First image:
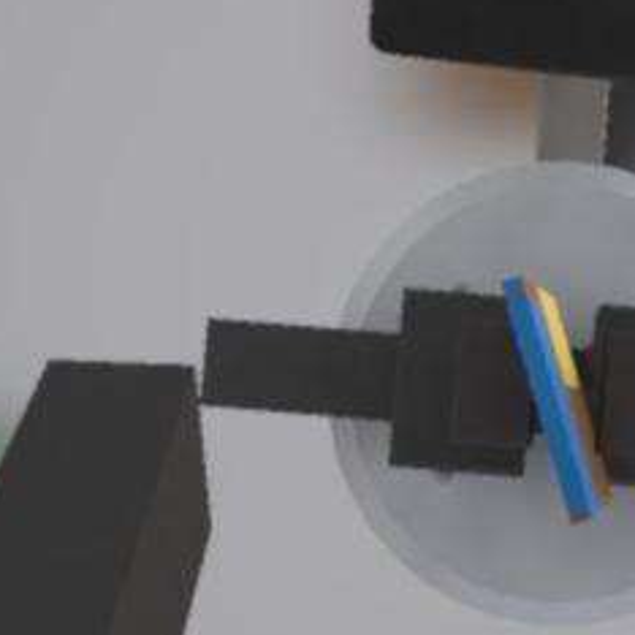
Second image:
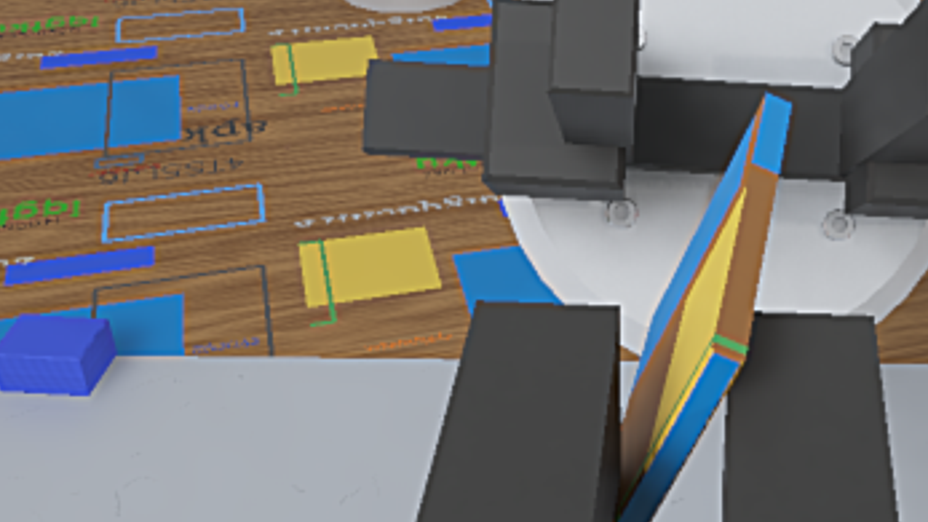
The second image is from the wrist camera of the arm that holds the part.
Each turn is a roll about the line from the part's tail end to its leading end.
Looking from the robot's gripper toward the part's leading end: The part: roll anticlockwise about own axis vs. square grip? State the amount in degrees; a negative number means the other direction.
-21
